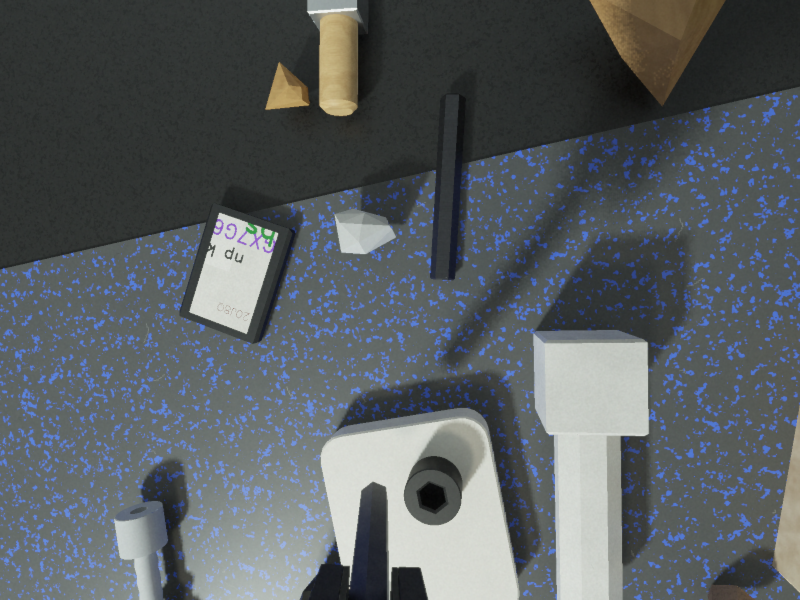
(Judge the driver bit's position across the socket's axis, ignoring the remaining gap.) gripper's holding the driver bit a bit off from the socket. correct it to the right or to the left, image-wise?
to the right
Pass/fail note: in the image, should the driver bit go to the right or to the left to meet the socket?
To the right
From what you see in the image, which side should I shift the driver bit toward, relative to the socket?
The right
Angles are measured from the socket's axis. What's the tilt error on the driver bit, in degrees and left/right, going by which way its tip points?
9° left
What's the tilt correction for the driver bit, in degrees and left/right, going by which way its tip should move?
9° right
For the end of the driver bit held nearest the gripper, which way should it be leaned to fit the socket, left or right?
left
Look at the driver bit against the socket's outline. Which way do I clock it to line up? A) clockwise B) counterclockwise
B
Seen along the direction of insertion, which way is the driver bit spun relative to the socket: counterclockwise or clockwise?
It's spun clockwise.
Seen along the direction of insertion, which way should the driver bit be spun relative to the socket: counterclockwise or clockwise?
It should be spun counterclockwise.
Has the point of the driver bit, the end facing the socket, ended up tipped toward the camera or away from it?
Away from it
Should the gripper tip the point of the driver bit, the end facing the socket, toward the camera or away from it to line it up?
Toward the camera
